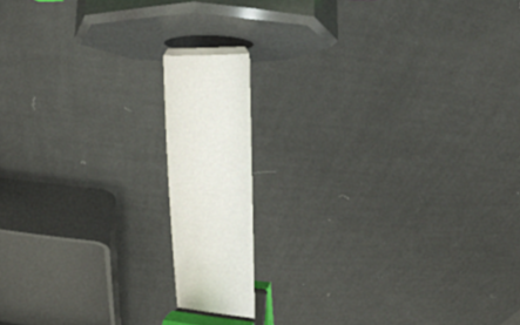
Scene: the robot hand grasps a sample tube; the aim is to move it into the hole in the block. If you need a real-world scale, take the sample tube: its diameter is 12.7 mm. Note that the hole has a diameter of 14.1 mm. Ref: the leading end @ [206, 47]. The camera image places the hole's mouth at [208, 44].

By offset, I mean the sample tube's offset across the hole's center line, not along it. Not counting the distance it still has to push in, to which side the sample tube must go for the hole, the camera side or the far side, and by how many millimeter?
To the far side, 4 mm.
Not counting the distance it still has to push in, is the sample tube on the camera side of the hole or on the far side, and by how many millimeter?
On the camera side, 4 mm.
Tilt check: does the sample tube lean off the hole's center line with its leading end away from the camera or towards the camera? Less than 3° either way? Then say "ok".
Towards
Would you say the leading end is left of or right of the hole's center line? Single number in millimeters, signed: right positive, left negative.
0
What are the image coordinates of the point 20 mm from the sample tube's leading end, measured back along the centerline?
[210, 178]
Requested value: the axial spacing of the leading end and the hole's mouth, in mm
1
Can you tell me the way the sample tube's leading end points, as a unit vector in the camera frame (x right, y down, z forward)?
[-0.02, -1.00, -0.09]
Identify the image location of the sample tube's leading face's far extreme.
[205, 47]
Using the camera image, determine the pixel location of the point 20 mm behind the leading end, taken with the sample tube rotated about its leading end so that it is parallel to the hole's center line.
[204, 183]
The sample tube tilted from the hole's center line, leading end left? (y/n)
Yes
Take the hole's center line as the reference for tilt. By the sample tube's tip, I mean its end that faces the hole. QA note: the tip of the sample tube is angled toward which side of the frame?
Left
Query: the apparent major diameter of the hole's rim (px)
90
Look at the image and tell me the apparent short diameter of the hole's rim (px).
17
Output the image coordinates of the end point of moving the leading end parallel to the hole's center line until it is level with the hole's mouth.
[206, 38]
